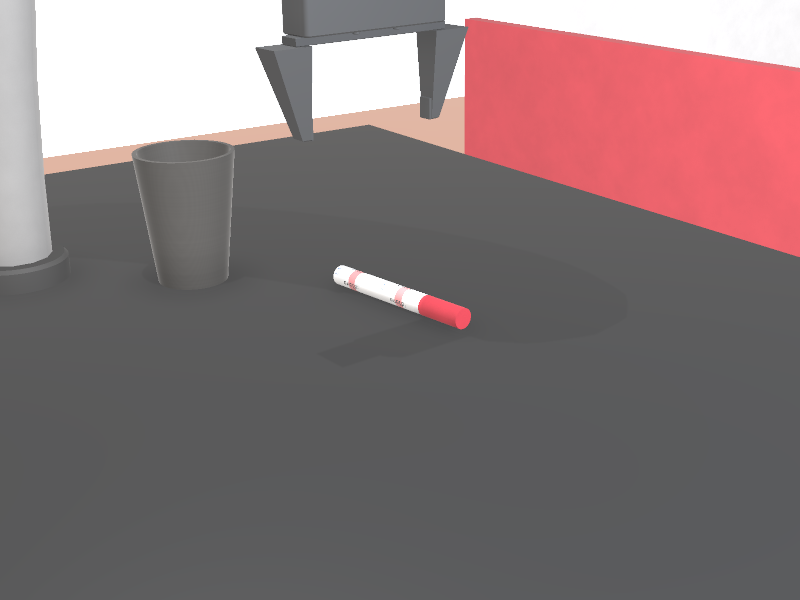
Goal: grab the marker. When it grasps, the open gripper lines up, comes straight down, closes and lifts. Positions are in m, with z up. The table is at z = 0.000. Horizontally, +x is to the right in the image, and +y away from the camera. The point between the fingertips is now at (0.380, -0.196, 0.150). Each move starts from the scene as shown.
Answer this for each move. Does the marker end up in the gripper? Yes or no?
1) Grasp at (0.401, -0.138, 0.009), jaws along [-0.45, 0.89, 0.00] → No
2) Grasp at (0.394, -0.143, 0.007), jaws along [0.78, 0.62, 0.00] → Yes
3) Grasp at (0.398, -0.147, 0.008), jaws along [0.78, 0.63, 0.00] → Yes
